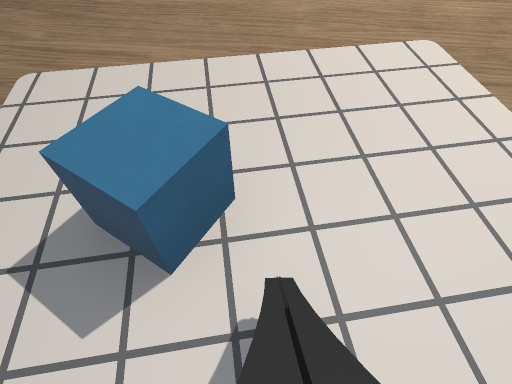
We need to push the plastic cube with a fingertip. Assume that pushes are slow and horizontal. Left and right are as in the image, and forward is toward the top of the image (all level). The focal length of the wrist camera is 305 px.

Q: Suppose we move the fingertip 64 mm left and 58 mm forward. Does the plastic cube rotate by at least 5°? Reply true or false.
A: false

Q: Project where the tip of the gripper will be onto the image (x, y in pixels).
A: [159, 192]
